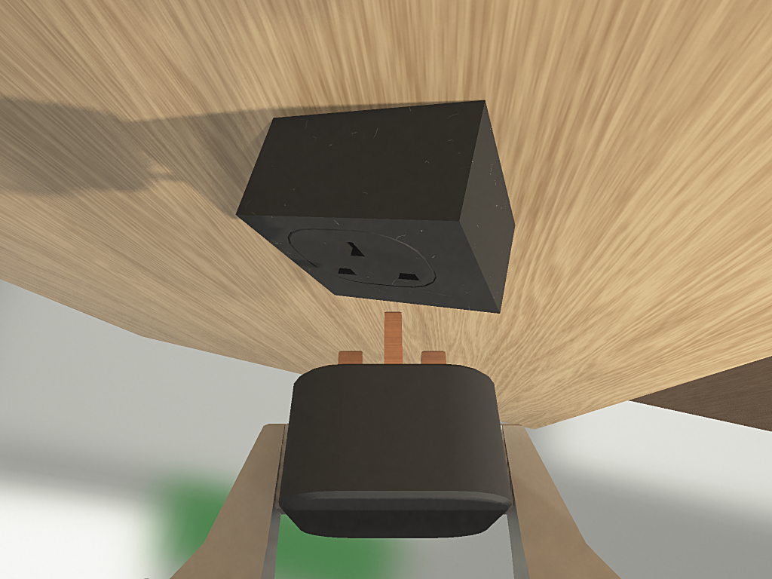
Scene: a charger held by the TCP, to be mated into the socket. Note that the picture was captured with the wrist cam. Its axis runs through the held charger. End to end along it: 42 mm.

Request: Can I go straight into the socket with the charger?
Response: Not yet. Swing the charger's back end 11° left and 19° away from the camera, pivoting on its leading end. Turn it 20° counterclockwise, as seen from its back end. Shift the charger 13 mm left and 14 mm away from the camera. Then slide it straight in.

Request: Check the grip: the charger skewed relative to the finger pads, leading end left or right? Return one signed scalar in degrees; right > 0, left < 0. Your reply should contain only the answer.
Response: 0
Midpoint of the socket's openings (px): (362, 260)
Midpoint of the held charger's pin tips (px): (392, 335)
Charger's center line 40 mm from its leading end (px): (394, 508)
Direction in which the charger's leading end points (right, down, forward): [0.00, -0.81, 0.59]
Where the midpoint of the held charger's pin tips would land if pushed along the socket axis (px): (412, 254)
